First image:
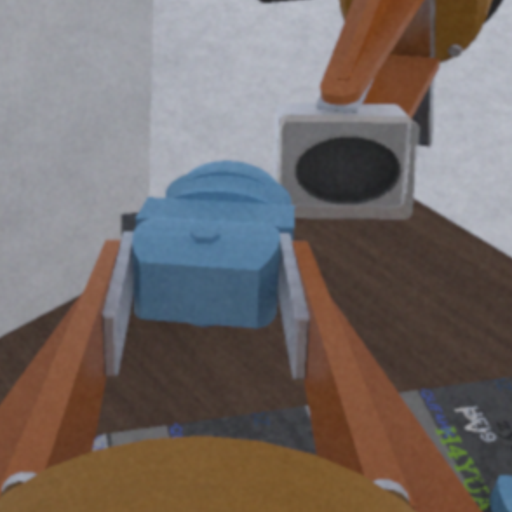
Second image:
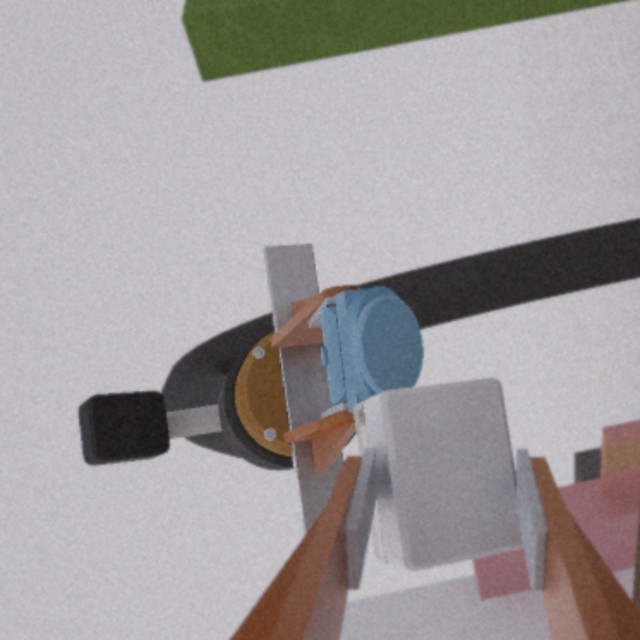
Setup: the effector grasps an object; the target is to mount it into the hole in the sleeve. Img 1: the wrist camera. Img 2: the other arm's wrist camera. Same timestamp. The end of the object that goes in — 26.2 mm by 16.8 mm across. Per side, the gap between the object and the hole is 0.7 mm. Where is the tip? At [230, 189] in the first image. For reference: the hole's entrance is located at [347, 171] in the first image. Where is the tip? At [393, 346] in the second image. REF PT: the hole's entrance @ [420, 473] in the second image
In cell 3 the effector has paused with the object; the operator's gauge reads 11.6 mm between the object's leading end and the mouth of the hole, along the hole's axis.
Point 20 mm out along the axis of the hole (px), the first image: [361, 194]
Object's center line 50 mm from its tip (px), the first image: [204, 273]
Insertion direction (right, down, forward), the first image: [0.03, -0.28, 0.96]
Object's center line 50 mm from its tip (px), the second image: [351, 353]
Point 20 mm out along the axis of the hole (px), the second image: [396, 475]
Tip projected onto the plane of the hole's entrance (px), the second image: [406, 338]
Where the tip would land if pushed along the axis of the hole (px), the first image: [229, 176]
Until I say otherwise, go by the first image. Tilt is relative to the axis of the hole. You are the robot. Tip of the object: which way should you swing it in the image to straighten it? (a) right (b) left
b
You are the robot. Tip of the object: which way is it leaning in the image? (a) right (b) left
a
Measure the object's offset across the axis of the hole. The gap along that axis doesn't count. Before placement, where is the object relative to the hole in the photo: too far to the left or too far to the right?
It's too far to the left.
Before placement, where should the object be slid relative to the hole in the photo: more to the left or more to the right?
It should be slid more to the right.
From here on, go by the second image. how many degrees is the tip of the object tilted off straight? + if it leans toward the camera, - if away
+3.6°
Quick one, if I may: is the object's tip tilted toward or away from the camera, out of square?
Toward
